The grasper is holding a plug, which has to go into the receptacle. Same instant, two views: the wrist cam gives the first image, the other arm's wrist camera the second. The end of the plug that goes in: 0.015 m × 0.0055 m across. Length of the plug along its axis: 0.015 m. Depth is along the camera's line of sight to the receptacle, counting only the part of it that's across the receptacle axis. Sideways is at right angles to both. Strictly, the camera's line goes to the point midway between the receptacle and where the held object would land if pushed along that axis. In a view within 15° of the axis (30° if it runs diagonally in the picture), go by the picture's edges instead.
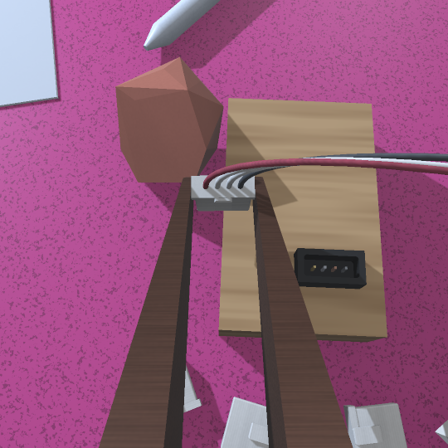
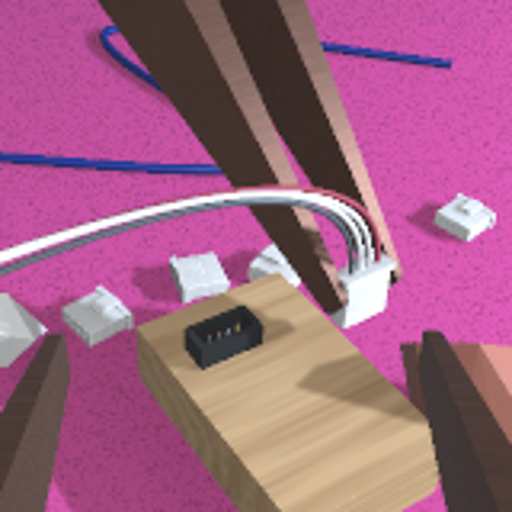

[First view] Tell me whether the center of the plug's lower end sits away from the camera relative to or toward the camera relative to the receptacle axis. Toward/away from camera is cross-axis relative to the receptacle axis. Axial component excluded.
Away

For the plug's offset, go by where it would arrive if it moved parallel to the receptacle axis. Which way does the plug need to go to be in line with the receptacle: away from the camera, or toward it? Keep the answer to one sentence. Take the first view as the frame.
It needs to go toward the camera.

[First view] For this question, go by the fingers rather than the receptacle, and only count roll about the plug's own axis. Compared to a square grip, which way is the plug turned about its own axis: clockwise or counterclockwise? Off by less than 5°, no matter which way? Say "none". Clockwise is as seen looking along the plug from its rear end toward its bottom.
none
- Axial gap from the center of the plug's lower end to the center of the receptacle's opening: 3.3 mm
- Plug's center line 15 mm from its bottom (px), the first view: [223, 186]
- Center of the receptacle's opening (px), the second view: [223, 326]
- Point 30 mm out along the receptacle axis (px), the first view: [360, 237]
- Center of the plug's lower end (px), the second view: [357, 314]
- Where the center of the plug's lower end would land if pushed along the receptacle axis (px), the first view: [223, 205]
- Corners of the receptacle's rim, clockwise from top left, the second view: [192, 330], [242, 310], [254, 323], [204, 344]
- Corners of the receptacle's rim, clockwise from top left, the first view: [303, 254], [358, 256], [359, 278], [304, 275]
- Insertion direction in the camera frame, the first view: [-0.01, 0.33, 0.94]
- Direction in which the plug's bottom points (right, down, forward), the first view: [0.01, 0.25, 0.97]

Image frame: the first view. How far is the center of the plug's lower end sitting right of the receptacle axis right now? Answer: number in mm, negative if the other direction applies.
-35.5

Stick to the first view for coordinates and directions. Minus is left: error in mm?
-35.5 mm
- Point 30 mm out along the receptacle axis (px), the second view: [228, 235]

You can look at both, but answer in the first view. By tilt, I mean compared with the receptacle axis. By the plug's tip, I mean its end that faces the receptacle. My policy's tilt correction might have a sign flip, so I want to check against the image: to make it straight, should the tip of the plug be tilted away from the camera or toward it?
The tip should be tilted toward the camera.

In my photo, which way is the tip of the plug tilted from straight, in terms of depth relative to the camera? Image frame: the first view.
Away from the camera
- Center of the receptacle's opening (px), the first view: [331, 266]
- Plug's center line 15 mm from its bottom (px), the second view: [364, 268]
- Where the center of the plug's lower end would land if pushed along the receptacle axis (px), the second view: [355, 324]

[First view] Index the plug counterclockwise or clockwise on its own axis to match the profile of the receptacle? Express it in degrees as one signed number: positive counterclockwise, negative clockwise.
-3

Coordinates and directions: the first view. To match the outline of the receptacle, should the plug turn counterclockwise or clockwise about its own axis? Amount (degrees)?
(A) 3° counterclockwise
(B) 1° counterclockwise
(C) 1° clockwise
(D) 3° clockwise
D
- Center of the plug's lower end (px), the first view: [223, 201]

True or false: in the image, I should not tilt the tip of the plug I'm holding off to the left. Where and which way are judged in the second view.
False

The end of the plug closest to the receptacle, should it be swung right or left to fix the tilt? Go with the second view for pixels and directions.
It should be swung left.
